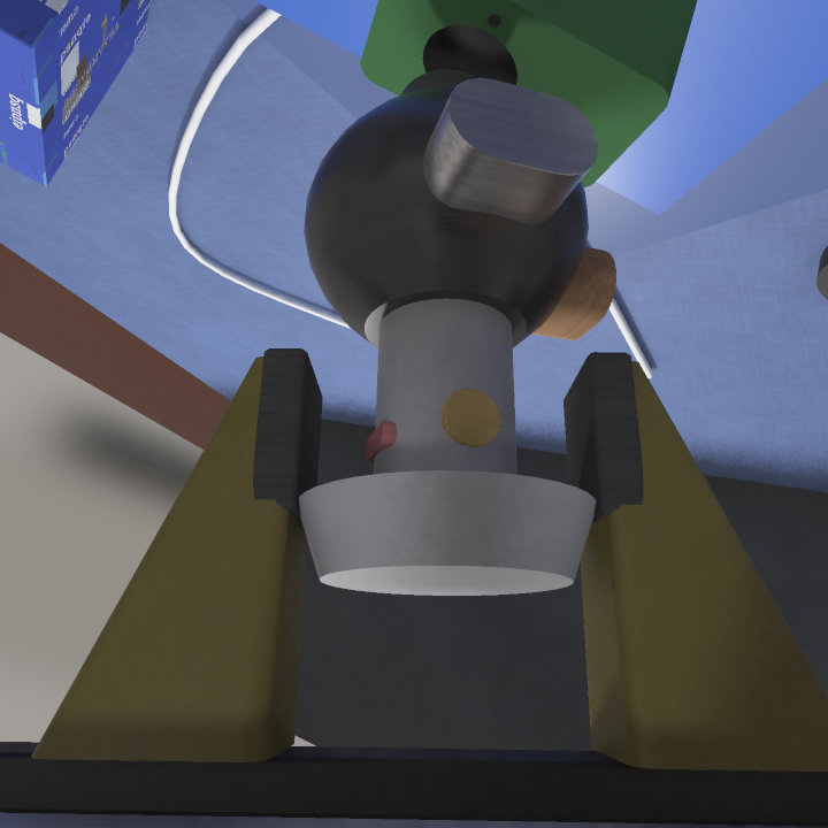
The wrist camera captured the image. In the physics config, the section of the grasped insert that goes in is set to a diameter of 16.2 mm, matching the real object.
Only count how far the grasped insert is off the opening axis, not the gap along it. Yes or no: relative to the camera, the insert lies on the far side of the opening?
Yes

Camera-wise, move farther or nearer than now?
Nearer

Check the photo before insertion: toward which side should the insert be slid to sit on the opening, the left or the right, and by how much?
The right, 1 mm

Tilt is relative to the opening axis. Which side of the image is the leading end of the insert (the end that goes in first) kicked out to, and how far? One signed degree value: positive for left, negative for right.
18°

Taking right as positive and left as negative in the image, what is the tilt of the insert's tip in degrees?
-18°

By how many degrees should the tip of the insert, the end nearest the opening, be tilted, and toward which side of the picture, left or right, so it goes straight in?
18° to the right

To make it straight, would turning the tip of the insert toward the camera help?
Yes

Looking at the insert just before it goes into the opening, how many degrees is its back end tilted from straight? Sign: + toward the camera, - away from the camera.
+5°

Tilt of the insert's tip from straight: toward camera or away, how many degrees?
Away, 5°
